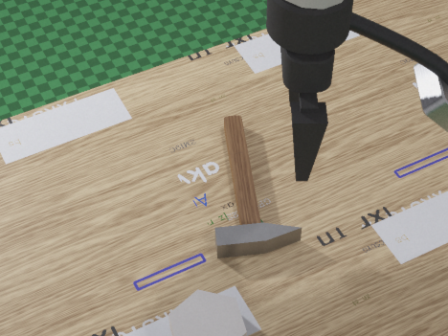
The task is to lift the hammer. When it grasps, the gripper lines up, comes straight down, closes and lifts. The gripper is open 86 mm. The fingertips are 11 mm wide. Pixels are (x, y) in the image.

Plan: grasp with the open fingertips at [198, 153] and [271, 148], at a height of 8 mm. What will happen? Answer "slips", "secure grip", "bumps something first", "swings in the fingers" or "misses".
swings in the fingers
